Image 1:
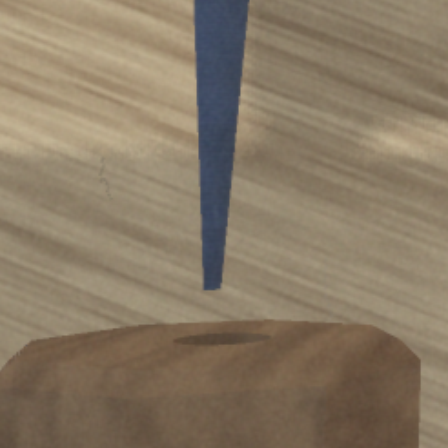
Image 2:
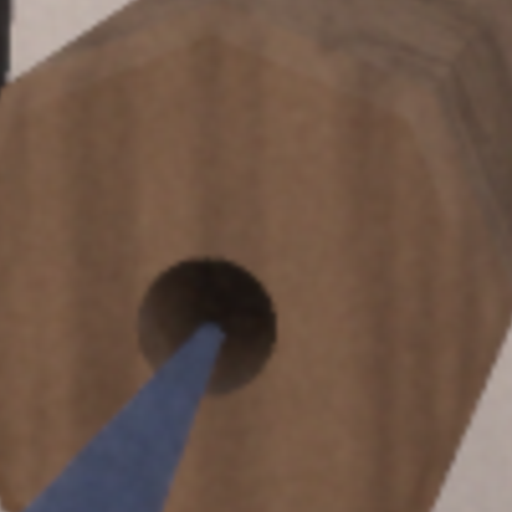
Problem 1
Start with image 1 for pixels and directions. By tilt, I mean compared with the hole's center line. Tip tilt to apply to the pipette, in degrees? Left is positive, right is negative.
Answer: +2°
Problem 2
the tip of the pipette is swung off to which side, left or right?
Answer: right
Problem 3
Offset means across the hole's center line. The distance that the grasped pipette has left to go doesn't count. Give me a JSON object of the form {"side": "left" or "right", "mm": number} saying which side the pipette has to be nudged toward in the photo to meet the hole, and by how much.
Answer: {"side": "right", "mm": 1.3}
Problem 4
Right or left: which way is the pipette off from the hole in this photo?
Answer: It's off to the left.
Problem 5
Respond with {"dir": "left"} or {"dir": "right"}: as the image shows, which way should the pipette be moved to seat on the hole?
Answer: {"dir": "right"}
